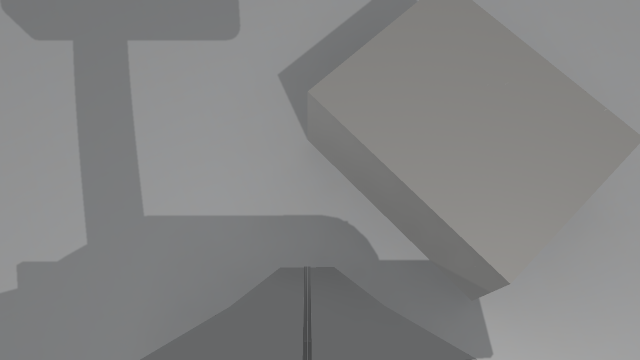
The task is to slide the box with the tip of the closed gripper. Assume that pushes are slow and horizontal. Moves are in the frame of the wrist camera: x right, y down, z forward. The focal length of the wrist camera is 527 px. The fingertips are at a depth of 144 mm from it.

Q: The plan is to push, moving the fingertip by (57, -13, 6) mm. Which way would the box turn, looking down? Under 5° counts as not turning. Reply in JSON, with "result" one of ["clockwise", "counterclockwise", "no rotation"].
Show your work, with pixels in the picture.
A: The push goes from (307, 289) to (507, 239).
In the picture, it goes mostly right.
The center of mass is at (458, 139). Projected to the push's height, it's at (452, 148).
The push's line passes below the center of mass.
Pushing right, below the center of mass, turns it counterclockwise.
Answer: {"result": "counterclockwise"}

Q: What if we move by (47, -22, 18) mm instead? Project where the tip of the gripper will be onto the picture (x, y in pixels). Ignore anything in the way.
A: (459, 204)
